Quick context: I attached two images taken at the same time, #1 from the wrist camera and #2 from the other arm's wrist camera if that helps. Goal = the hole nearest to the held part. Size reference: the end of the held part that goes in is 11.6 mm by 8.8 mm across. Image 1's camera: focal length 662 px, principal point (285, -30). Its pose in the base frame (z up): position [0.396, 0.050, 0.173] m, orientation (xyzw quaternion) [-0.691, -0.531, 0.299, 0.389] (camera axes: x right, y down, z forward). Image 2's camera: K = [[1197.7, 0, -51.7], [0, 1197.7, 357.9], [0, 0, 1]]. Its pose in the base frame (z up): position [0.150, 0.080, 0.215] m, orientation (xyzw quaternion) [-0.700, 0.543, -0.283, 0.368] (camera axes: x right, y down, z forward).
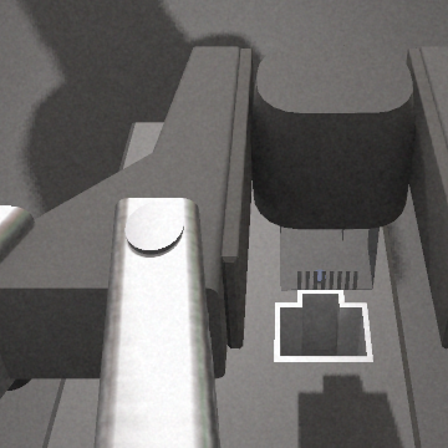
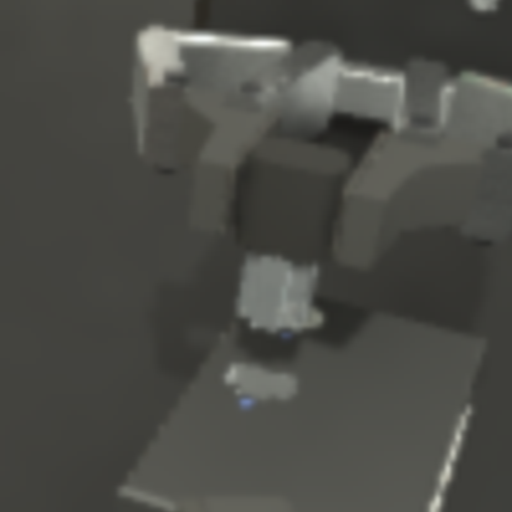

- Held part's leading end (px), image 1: (325, 267)
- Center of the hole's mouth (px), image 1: (322, 331)
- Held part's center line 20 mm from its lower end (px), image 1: (330, 159)
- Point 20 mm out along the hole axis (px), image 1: (326, 240)
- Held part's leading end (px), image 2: (272, 315)
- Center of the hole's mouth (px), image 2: (260, 380)
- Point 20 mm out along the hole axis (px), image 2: (276, 291)
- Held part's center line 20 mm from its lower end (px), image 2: (289, 219)
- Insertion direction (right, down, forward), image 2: [0.00, 0.82, 0.57]
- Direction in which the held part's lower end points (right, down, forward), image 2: [0.00, 0.82, 0.57]
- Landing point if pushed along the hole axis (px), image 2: (260, 379)
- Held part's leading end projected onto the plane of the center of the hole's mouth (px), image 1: (322, 332)
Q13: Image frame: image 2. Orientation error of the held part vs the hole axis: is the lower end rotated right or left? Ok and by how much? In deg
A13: 0°
